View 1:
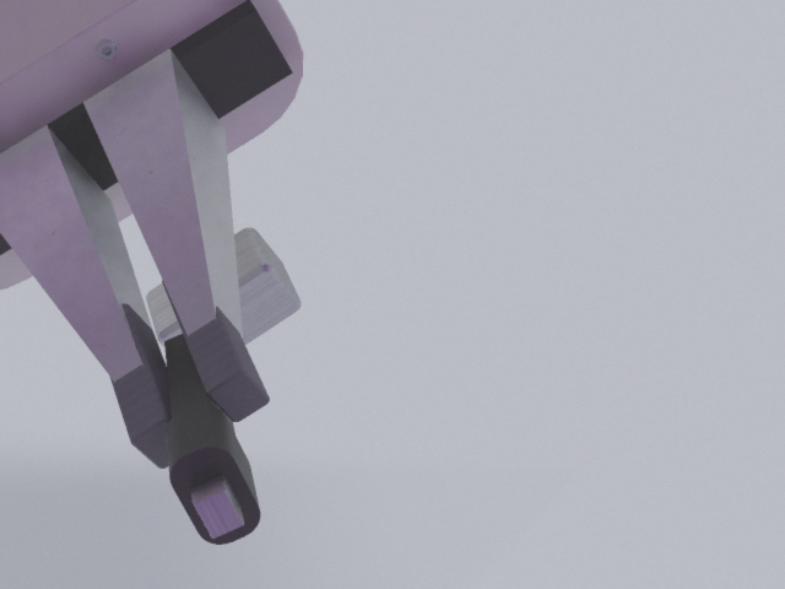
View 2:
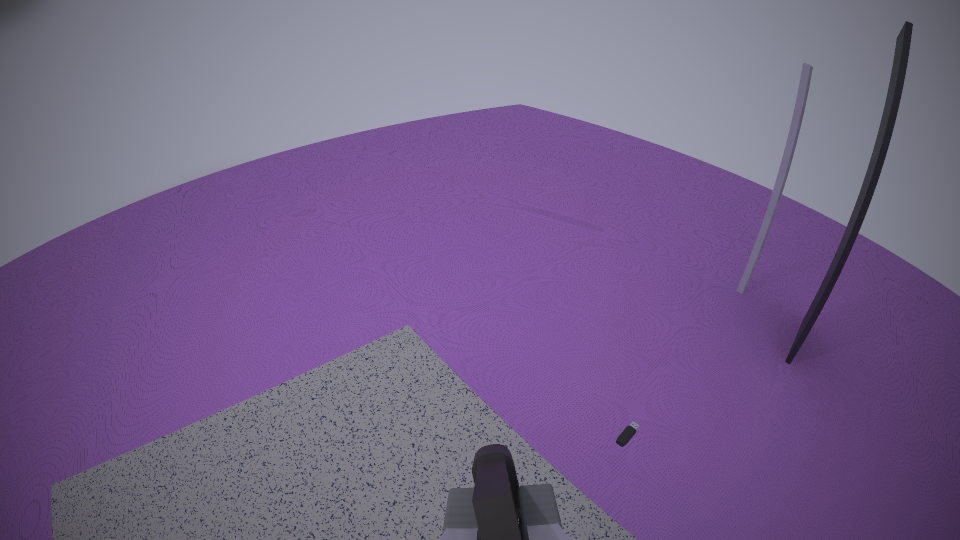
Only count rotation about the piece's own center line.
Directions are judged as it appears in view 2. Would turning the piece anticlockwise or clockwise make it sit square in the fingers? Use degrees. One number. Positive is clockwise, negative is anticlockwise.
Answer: 9
